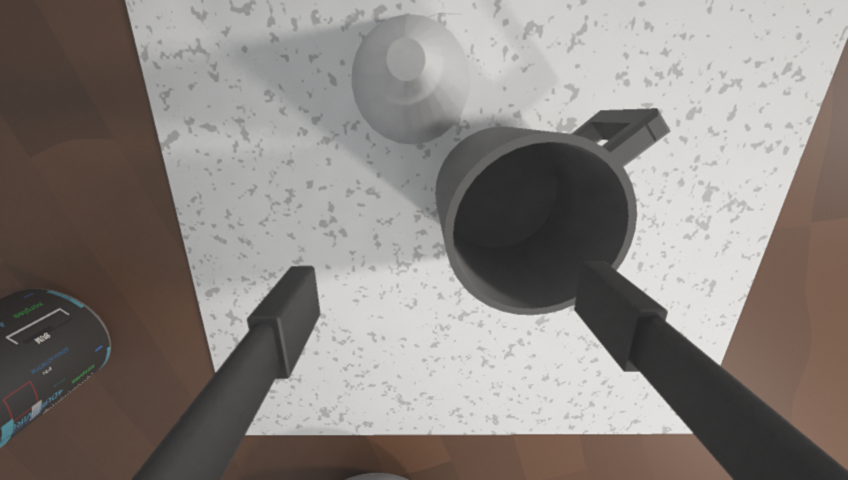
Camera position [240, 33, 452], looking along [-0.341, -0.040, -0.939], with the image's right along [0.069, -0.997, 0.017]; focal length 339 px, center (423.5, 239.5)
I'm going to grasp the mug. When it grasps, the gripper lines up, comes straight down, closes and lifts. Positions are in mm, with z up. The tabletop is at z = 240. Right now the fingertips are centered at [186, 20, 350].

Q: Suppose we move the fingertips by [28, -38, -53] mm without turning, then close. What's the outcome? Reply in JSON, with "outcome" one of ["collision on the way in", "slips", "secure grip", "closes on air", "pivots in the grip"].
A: {"outcome": "secure grip"}
